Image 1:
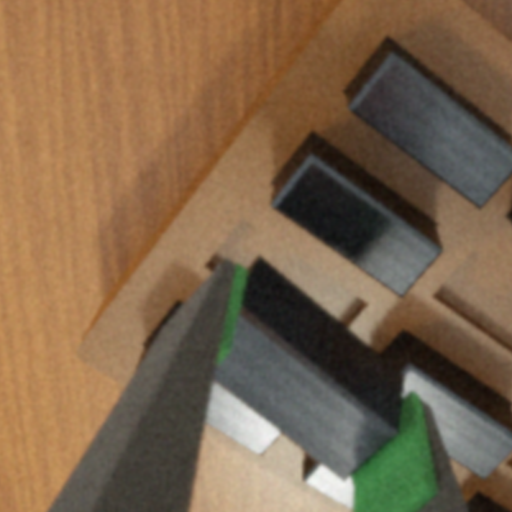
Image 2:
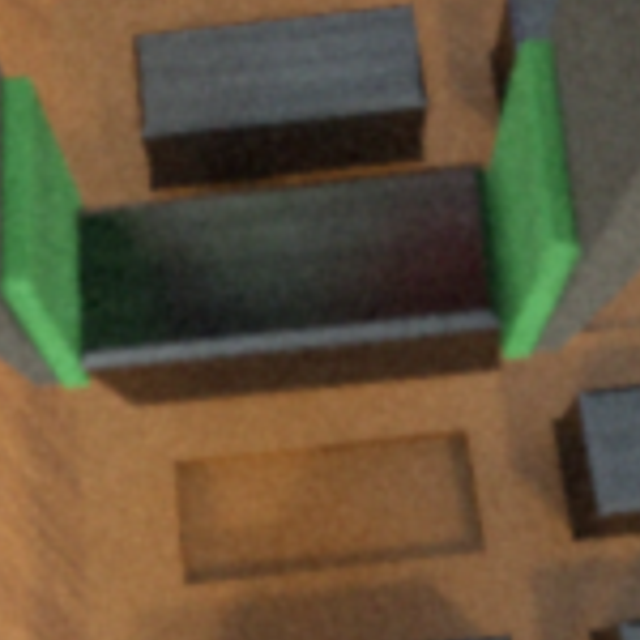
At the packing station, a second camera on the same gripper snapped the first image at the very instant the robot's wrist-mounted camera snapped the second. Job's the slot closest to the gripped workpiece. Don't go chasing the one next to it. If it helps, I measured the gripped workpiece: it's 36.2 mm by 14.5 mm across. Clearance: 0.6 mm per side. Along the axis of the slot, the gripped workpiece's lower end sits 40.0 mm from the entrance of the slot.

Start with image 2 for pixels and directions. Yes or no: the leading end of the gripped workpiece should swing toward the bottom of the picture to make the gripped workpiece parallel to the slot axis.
Yes
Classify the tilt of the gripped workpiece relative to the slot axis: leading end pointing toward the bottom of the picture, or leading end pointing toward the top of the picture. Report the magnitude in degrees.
Up, 4.6 degrees
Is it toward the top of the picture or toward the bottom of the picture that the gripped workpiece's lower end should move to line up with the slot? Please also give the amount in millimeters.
Down, 11 mm
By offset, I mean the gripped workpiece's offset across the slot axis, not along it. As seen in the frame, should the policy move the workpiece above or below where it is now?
Below
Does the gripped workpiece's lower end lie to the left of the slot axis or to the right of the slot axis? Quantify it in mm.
Left, 2 mm
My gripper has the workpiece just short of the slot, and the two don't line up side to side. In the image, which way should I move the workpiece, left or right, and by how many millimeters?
Right, 2 mm
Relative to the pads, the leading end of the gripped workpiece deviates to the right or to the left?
Right
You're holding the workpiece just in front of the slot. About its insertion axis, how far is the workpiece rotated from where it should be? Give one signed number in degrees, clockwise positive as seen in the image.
+2.6°
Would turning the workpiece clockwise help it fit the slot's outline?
No.
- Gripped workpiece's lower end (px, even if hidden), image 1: x=310, y=338
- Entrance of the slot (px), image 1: x=287, y=285
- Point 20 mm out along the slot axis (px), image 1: x=283, y=327
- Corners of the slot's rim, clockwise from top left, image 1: x=242, y=217, x=369, y=304, x=329, y=349, x=203, y=266
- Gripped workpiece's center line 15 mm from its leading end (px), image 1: x=295, y=380
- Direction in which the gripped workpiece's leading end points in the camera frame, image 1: [0.09, -0.34, 0.93]
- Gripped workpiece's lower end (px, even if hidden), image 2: x=310, y=320
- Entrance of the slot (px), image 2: x=327, y=506
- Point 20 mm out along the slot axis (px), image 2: x=328, y=471
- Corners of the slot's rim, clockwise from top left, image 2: x=173, y=461, x=467, y=428, x=485, y=552, x=184, y=586
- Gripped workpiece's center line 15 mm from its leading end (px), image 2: x=288, y=279
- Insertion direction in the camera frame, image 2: [0.03, 0.30, 0.96]
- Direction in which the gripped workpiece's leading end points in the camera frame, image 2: [0.15, 0.21, 0.97]
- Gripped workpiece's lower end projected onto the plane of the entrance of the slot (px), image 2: x=313, y=420
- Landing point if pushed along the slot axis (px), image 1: x=314, y=251
